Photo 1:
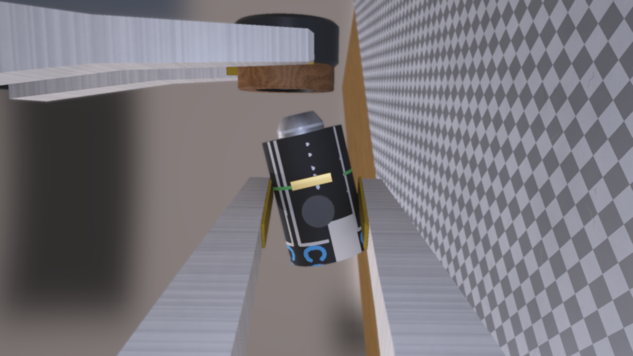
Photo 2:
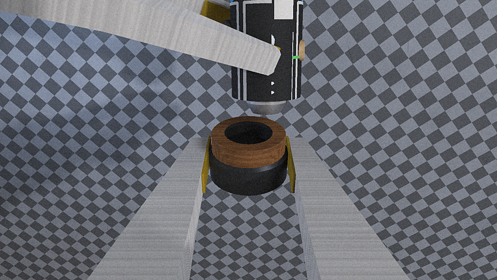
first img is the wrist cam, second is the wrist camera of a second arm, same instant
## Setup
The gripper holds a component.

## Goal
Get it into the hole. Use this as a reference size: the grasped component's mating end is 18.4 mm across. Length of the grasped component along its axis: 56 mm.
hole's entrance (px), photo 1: (286, 90)
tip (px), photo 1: (297, 114)
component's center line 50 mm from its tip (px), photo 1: (326, 236)
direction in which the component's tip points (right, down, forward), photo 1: [-0.23, -0.97, -0.11]
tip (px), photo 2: (266, 111)
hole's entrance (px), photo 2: (248, 132)
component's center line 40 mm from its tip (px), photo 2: (266, 23)
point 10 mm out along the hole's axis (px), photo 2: (248, 113)
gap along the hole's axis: 8.7 mm
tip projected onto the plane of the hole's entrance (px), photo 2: (265, 128)
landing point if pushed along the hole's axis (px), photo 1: (297, 92)
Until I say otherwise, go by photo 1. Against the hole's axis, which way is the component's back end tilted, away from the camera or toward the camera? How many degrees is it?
toward, 1.1°
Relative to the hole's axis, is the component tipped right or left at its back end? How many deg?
right, 13.9°
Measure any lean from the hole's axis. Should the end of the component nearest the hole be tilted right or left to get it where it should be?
right
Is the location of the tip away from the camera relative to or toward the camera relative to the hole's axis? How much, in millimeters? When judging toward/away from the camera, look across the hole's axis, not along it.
away, 8.2 mm
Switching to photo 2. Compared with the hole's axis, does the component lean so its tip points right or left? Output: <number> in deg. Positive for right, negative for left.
1.0
